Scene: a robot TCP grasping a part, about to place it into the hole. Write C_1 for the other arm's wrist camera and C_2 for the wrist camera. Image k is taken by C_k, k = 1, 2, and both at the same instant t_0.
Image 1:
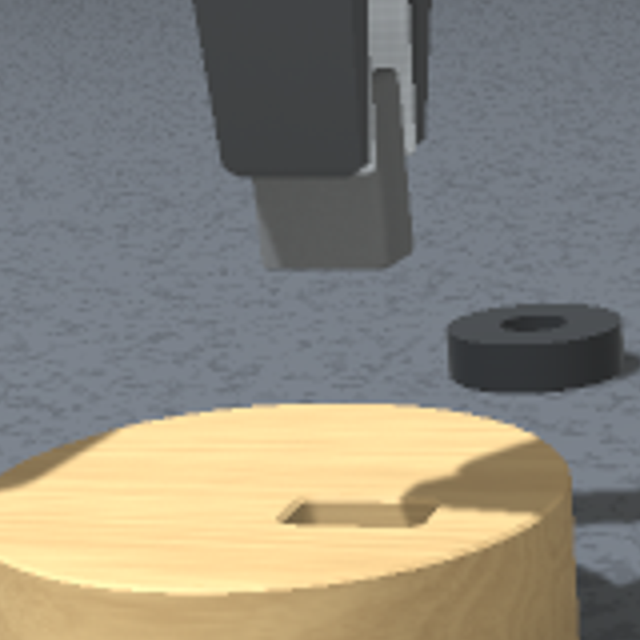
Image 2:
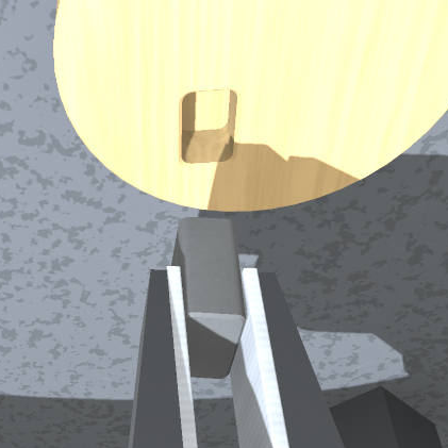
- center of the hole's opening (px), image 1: x=358, y=510
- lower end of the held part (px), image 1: x=338, y=261
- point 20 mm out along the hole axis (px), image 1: x=346, y=350
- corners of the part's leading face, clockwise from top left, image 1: x=263, y=270, x=293, y=253, x=413, y=252, x=385, y=270
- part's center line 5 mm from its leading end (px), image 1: x=333, y=219
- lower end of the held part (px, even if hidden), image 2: x=200, y=250
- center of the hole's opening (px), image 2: x=208, y=130
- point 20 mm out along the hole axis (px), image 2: x=217, y=199
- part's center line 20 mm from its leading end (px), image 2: x=206, y=342
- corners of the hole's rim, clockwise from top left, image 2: x=182, y=94, x=238, y=90, x=232, y=163, x=181, y=166
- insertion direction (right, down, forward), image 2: [0.05, -0.78, 0.62]
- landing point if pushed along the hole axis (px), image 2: x=188, y=135
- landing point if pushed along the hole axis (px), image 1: x=357, y=521
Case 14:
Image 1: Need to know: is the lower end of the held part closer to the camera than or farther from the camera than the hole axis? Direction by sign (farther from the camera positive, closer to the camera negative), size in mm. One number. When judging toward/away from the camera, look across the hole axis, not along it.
-4.0
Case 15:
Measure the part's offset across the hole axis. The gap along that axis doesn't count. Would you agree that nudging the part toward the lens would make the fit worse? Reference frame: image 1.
Yes
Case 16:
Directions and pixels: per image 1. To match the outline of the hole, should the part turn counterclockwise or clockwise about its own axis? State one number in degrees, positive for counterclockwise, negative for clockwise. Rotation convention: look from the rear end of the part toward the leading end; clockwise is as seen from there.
7
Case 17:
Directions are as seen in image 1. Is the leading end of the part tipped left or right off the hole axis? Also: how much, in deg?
right, 1°
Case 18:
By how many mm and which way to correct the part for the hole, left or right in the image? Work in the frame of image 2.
3.9 mm right
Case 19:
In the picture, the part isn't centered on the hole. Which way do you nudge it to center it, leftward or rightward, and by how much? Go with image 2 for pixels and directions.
Rightward, 3.9 mm
